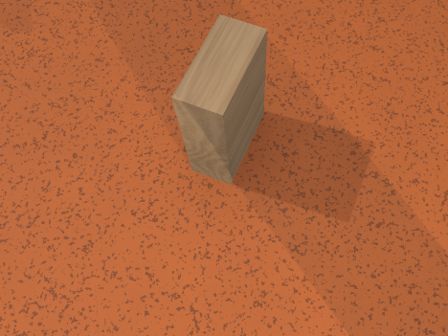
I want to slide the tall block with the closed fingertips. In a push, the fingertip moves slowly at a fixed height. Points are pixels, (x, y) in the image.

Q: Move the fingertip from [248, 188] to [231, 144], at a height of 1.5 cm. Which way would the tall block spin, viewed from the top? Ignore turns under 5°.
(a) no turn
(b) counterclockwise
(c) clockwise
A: c
